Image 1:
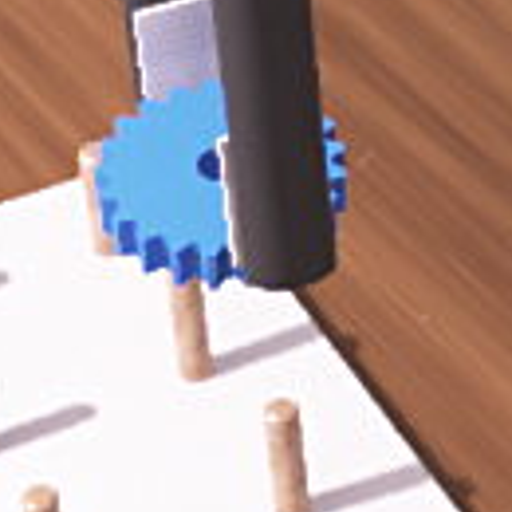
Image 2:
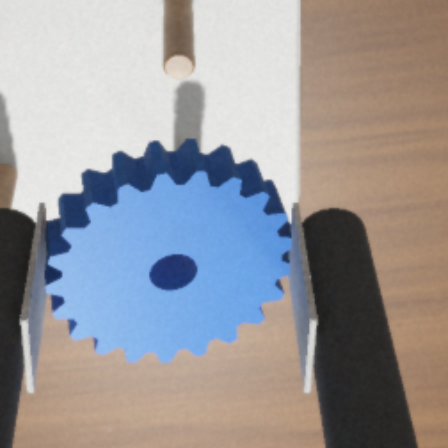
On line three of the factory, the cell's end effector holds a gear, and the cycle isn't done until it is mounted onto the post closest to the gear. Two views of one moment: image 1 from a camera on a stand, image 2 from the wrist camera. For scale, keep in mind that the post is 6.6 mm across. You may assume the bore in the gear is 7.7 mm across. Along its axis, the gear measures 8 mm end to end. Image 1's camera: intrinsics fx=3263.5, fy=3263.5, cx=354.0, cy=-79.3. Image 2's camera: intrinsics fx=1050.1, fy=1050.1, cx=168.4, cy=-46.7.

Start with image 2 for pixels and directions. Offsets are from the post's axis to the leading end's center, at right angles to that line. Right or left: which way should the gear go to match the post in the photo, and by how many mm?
Right, 2.7 mm
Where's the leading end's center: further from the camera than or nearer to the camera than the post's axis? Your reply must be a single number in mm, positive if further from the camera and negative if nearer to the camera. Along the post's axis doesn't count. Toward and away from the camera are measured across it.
4.8
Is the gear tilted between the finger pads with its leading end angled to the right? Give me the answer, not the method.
No
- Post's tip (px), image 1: (280, 406)
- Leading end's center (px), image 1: (222, 199)
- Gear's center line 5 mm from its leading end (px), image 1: (220, 177)
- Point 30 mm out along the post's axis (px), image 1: (263, 264)
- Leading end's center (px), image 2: (165, 236)
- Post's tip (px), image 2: (179, 67)
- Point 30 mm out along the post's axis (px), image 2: (180, 163)
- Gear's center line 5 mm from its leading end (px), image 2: (170, 258)
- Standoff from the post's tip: 43.0 mm
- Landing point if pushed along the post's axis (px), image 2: (165, 87)
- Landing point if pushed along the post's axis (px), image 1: (248, 406)
